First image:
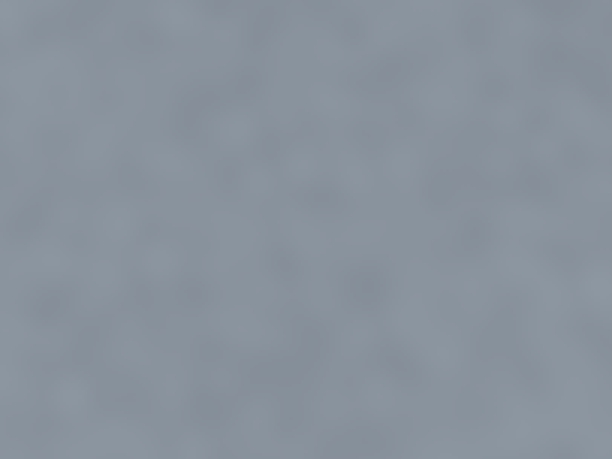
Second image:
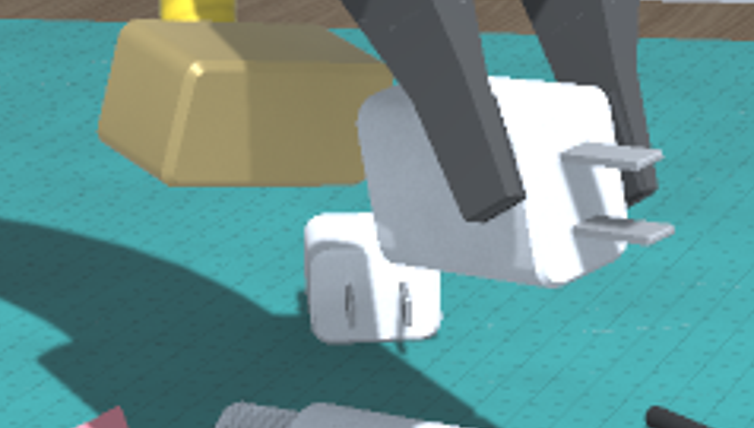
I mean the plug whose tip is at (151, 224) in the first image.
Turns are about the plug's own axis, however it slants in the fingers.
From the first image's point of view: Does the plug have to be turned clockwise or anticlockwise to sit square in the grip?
anticlockwise

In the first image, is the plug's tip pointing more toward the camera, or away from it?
away

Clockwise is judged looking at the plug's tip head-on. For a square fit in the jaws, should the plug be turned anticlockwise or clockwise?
clockwise
